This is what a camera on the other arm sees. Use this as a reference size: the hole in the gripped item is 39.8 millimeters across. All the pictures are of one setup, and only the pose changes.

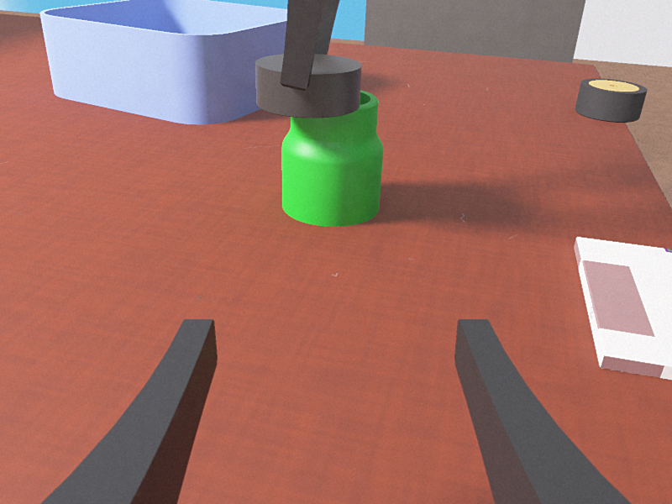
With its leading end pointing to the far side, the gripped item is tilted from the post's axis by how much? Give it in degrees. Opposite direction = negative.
-1
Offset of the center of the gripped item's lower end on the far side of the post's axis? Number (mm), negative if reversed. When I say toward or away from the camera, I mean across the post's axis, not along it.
-15.1
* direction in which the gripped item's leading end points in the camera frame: [-0.03, 0.89, 0.46]

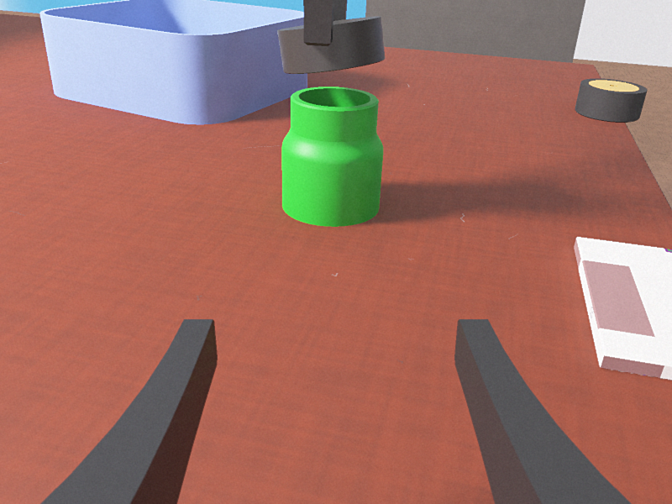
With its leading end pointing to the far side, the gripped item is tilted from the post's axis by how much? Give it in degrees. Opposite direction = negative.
-6
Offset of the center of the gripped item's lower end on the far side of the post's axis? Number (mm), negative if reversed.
-5.1
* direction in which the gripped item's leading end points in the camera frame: [0.12, 0.92, 0.38]

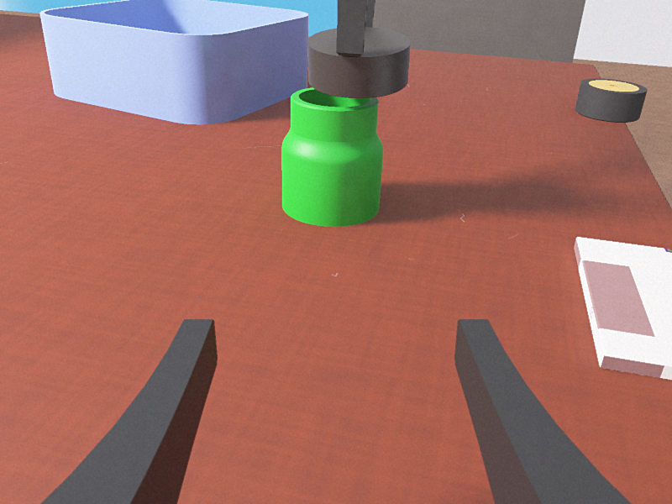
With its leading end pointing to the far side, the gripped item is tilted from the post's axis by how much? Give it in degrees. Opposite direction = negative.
7
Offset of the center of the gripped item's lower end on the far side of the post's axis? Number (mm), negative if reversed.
-0.9
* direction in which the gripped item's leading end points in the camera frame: [0.00, 0.82, 0.57]

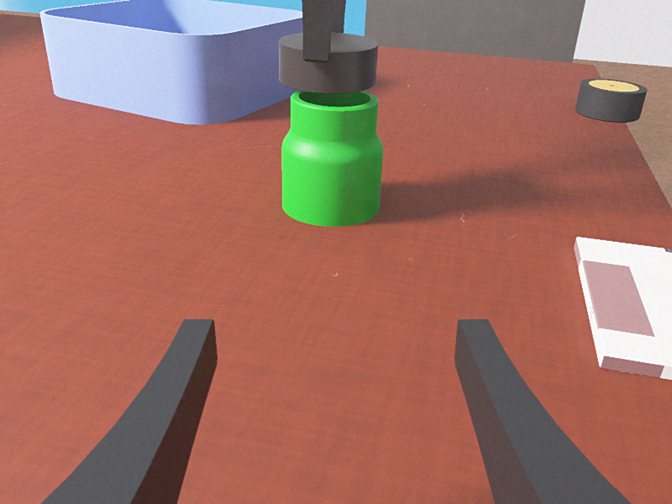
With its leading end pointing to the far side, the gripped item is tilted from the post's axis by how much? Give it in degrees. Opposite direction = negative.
1
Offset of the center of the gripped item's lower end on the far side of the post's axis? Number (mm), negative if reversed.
6.6
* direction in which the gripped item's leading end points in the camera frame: [-0.03, 0.87, 0.50]

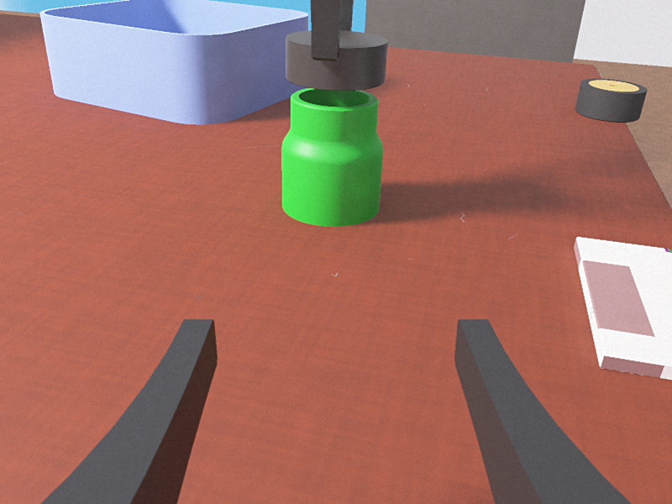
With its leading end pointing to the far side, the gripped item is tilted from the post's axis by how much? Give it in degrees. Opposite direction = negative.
0
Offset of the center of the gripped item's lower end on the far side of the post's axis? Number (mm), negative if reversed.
0.0
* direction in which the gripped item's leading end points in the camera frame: [-0.04, 0.88, 0.48]

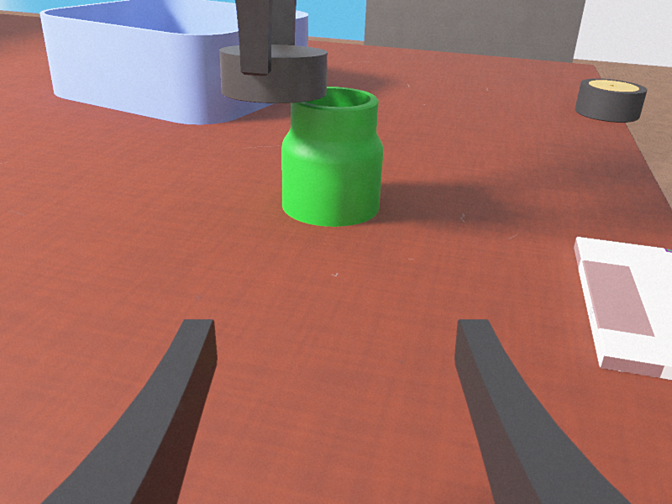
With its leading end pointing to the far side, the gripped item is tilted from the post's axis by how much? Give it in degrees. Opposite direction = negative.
-4
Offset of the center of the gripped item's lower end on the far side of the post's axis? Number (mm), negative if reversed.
-16.0
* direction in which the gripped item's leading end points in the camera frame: [-0.03, 0.91, 0.41]

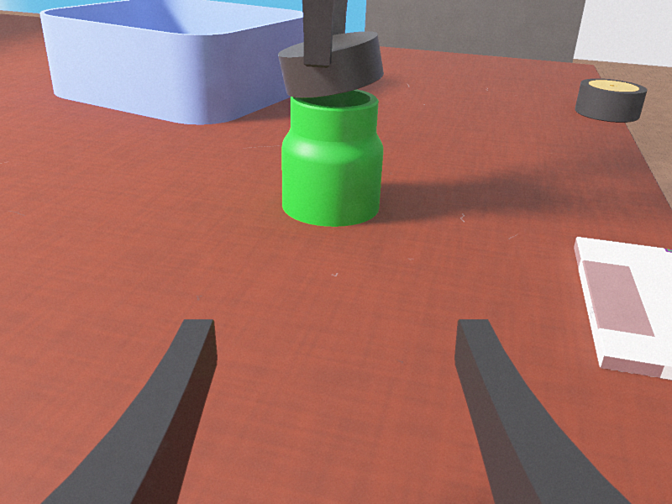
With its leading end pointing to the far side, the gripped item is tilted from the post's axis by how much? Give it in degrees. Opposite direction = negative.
-1
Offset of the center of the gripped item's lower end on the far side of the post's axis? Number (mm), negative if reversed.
-0.1
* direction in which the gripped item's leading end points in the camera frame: [0.19, 0.87, 0.45]

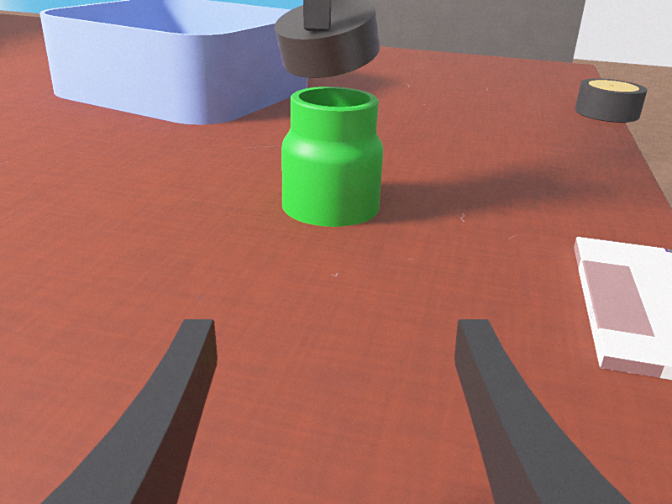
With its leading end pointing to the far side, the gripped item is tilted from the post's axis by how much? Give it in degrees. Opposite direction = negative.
13
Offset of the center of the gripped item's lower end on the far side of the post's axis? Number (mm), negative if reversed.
6.9
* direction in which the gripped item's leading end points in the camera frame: [0.17, 0.74, 0.65]
